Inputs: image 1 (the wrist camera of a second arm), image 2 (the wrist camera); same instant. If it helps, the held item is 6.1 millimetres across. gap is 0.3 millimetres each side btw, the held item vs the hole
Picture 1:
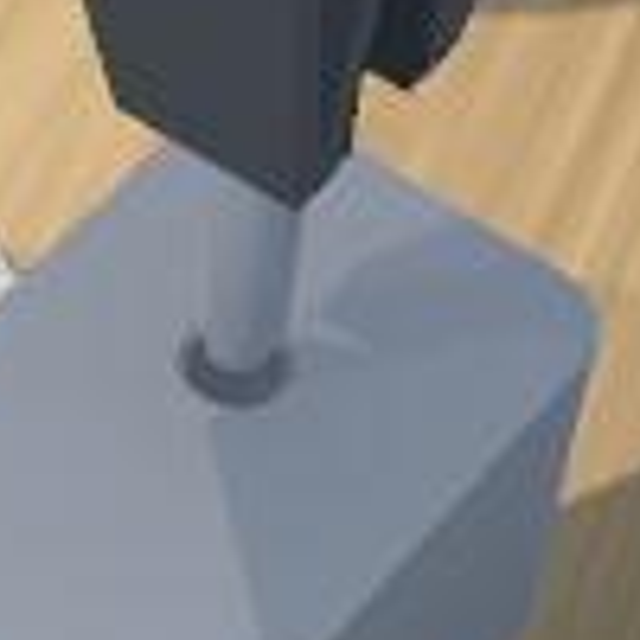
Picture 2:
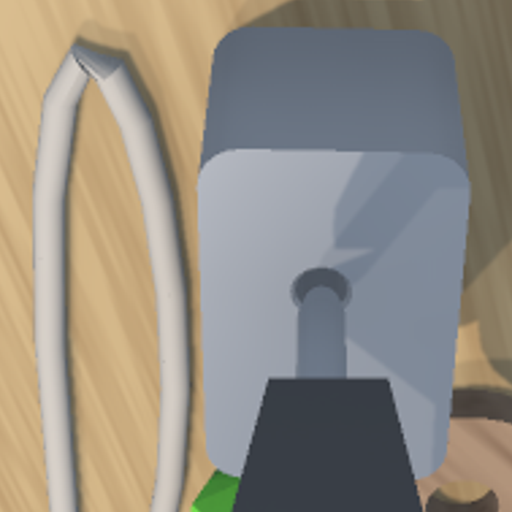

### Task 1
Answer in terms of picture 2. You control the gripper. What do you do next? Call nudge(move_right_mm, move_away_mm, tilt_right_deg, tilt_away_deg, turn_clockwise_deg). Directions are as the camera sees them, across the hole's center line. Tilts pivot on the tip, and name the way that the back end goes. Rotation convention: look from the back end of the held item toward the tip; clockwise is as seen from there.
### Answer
nudge(0.0, 0.0, 0, 0, 0)
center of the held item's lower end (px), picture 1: (237, 346)
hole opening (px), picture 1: (235, 361)
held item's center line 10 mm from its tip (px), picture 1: (251, 249)
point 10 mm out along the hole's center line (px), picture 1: (248, 264)
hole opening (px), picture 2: (321, 292)
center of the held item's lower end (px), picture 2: (321, 299)
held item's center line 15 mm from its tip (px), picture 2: (321, 372)
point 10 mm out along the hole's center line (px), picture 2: (320, 339)
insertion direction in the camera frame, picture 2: [0.00, -0.64, 0.77]
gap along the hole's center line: 1.6 mm
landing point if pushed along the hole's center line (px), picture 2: (321, 292)
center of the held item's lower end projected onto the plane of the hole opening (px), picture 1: (235, 361)
